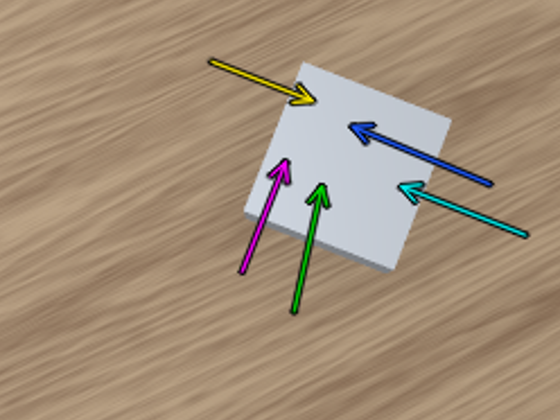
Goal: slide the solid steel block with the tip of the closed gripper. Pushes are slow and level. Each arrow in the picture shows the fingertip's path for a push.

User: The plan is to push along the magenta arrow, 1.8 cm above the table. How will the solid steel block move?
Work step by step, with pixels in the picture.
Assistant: The push goes from [242, 272] to [285, 162].
In the picture, it goes mostly up.
The center of mass is at [345, 170].
The push's line passes left of the center of mass.
Pushing up, left of the center of mass, turns it clockwise.
Answer: It slides, and turns clockwise by about 35° (seen from above).
